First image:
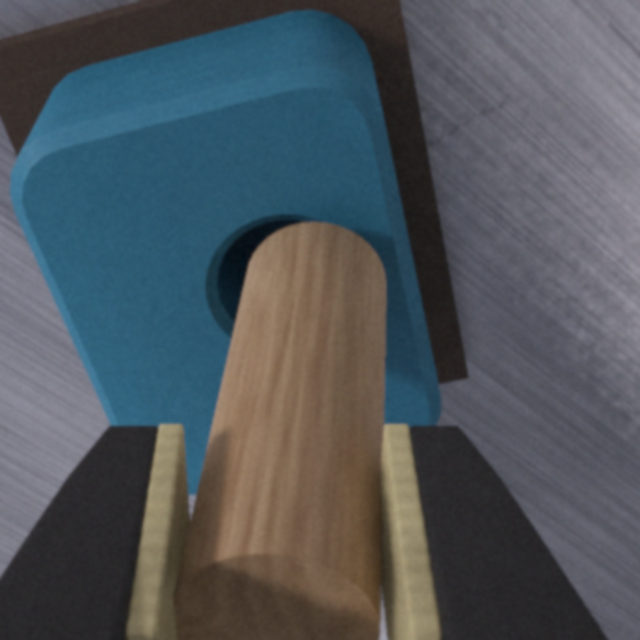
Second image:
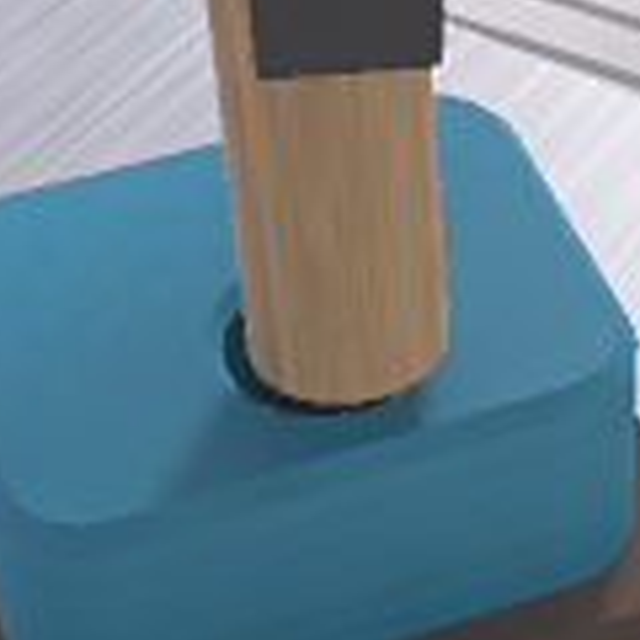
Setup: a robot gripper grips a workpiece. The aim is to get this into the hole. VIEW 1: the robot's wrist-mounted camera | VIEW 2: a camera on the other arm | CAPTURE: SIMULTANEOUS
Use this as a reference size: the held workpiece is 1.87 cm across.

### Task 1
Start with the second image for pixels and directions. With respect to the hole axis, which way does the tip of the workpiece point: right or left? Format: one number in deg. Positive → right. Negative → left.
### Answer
2
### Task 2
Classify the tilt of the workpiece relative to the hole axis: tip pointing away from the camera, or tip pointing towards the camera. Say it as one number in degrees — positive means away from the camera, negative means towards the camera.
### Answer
-5
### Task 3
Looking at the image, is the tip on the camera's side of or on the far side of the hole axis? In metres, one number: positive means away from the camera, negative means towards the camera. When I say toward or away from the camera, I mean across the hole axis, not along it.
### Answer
-0.0037
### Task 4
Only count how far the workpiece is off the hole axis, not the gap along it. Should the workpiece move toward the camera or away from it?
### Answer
away
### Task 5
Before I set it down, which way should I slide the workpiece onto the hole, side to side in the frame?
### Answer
Left
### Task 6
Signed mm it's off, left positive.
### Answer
-2.3 mm
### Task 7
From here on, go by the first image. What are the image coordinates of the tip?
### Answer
[315, 285]
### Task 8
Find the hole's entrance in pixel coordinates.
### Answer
[287, 289]
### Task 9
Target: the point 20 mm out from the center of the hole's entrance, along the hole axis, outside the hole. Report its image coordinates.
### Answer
[288, 372]
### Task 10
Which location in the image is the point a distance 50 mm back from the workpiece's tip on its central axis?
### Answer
[282, 559]
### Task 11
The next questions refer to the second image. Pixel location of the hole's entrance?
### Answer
[324, 330]
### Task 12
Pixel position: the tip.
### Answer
[348, 336]
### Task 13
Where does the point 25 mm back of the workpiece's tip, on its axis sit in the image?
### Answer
[328, 118]
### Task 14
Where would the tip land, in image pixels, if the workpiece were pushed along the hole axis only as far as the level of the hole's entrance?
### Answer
[350, 356]
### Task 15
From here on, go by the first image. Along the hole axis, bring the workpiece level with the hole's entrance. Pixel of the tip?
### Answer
[315, 275]
